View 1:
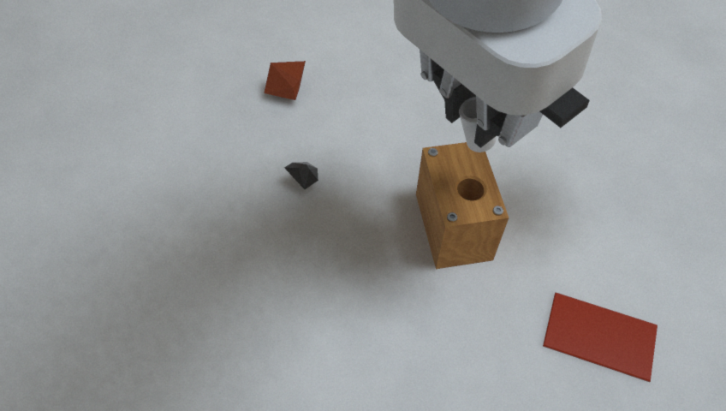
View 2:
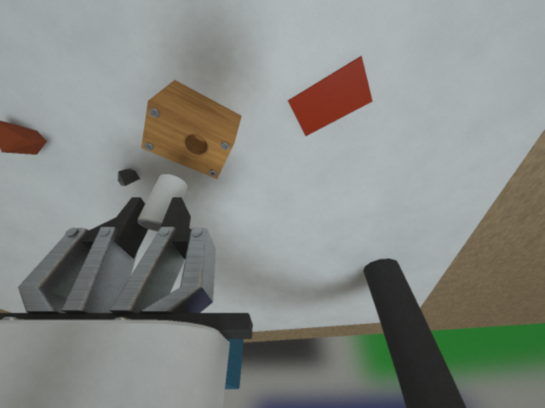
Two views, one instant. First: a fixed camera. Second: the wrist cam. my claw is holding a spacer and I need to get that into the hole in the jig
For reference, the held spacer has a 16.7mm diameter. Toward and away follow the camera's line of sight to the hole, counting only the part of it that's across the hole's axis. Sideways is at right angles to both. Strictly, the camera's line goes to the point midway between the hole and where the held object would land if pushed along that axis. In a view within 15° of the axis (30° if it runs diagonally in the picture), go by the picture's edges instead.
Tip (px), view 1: (481, 139)
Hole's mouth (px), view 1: (471, 188)
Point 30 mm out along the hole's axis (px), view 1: (478, 158)
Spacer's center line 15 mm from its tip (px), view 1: (477, 124)
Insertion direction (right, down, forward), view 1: [-0.02, 0.56, 0.83]
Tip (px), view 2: (173, 182)
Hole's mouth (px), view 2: (195, 145)
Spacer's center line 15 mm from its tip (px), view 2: (164, 203)
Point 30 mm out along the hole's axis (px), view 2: (184, 167)
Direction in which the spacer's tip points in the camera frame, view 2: [0.12, -0.85, 0.51]
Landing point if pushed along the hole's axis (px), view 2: (193, 145)
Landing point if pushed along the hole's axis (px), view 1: (469, 186)
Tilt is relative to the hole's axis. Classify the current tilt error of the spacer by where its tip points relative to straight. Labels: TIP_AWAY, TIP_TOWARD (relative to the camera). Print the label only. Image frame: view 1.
TIP_AWAY
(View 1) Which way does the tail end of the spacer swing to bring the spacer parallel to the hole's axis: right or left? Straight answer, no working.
Right
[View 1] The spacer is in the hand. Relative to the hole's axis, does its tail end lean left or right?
Left
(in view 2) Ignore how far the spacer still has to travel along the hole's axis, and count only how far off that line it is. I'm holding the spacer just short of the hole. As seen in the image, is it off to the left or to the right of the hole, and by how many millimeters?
To the left, 1 mm
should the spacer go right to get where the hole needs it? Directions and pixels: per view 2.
yes
